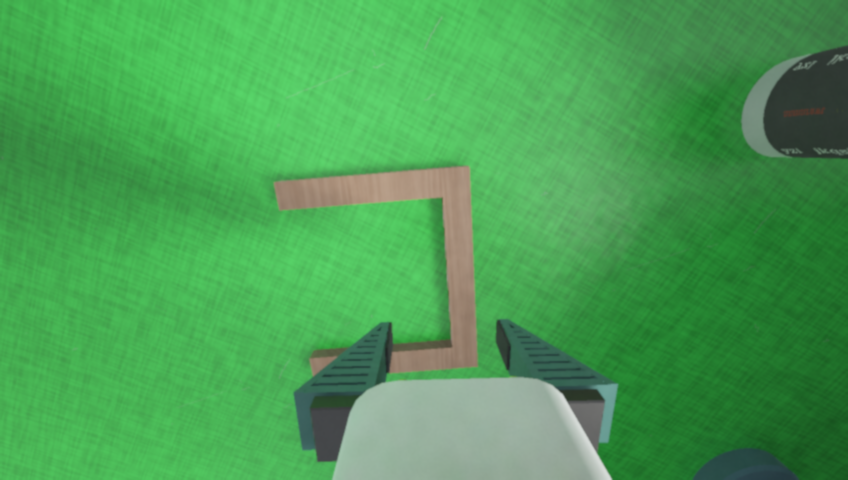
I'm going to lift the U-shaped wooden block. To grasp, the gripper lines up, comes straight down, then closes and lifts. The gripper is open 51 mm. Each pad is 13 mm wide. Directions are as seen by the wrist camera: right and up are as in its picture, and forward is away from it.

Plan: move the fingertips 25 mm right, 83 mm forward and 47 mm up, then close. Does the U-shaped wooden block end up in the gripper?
Yes

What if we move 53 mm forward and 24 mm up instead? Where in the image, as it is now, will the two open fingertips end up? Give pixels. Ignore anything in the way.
(400, 273) and (478, 272)

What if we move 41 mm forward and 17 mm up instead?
(399, 287) and (481, 285)
